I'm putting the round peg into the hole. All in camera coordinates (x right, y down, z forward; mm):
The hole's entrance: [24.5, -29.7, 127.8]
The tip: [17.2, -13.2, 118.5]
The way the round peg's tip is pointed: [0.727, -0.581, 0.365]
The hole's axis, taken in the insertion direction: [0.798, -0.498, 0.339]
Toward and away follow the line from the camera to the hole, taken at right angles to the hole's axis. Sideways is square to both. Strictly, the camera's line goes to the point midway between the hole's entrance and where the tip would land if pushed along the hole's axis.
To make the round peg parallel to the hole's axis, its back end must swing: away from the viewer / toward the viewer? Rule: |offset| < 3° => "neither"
neither
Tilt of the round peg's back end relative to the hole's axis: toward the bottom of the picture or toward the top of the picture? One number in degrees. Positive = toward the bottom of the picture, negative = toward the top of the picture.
6
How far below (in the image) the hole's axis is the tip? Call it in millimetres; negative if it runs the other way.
9.8
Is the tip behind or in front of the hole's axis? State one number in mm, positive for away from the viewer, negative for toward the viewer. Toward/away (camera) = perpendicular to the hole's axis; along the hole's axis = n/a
-4.4
